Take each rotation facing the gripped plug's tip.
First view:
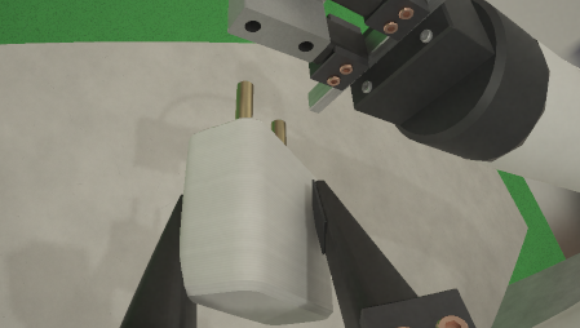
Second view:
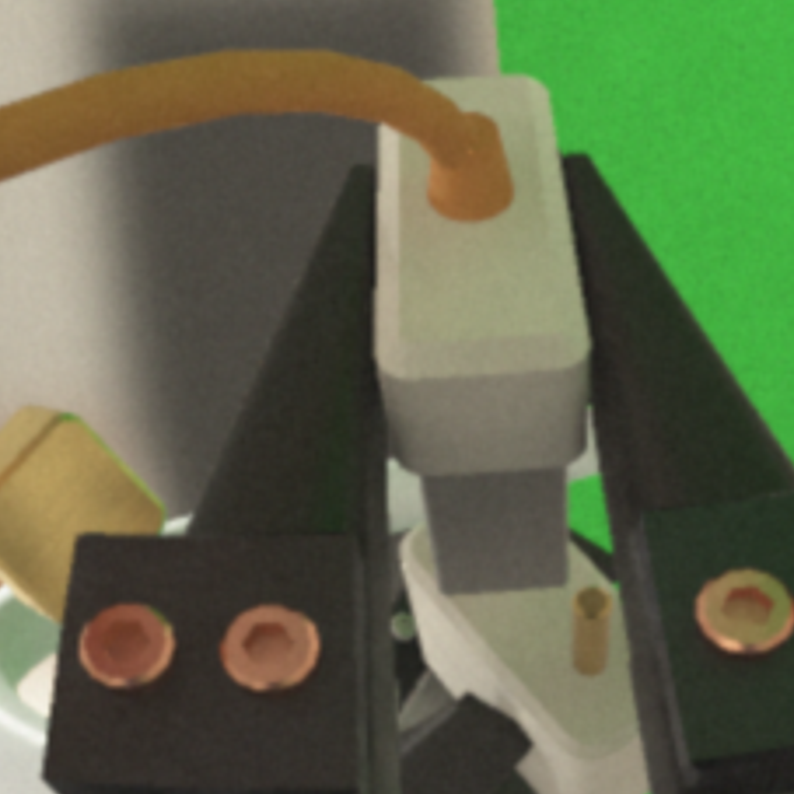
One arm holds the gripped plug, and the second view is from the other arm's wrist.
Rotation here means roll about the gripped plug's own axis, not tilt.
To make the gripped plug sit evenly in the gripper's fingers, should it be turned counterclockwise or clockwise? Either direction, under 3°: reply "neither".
counterclockwise
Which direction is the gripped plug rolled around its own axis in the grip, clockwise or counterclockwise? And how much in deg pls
clockwise, 27°
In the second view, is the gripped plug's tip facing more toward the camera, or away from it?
toward
